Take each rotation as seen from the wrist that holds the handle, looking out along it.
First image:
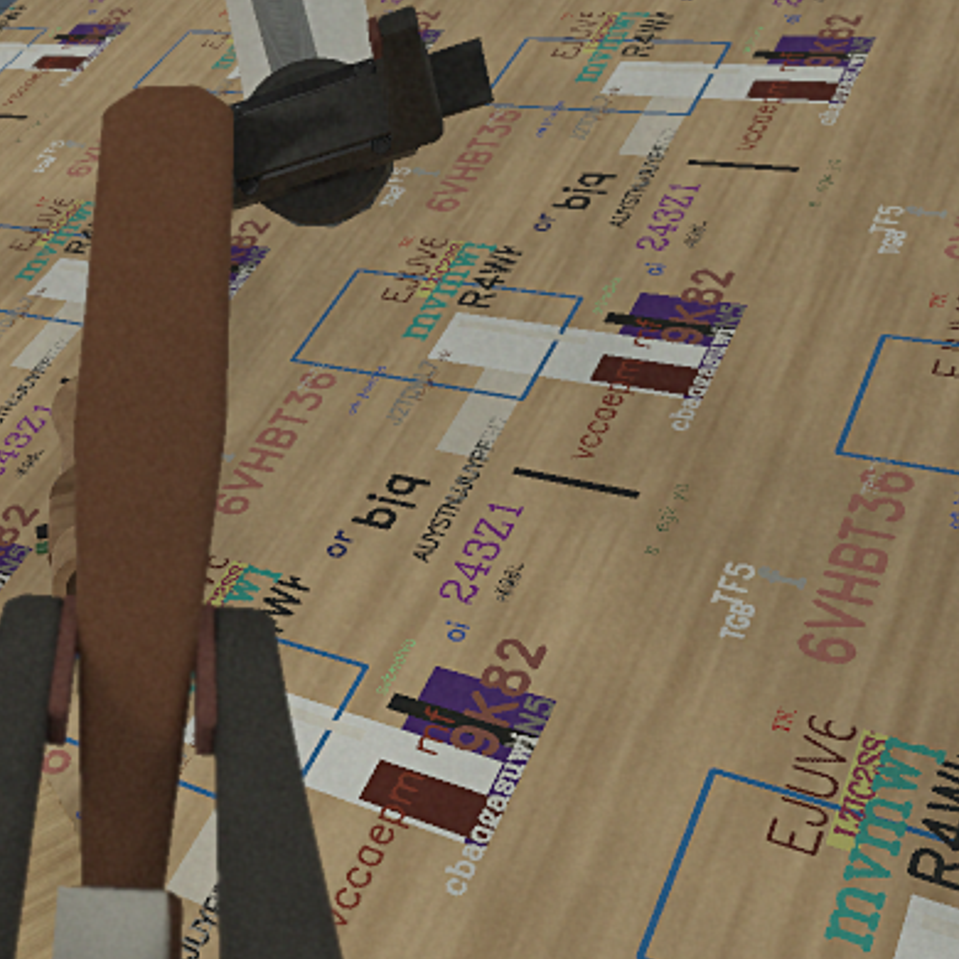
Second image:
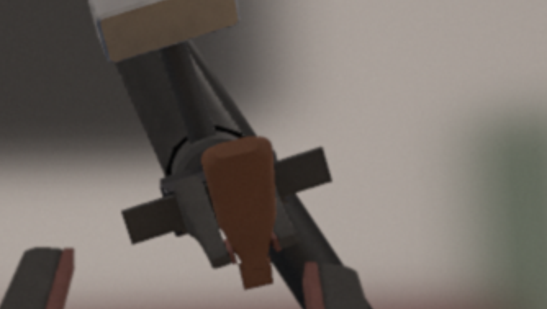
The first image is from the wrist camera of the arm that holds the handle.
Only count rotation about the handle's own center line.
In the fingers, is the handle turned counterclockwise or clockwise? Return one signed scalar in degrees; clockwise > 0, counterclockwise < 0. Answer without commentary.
-5
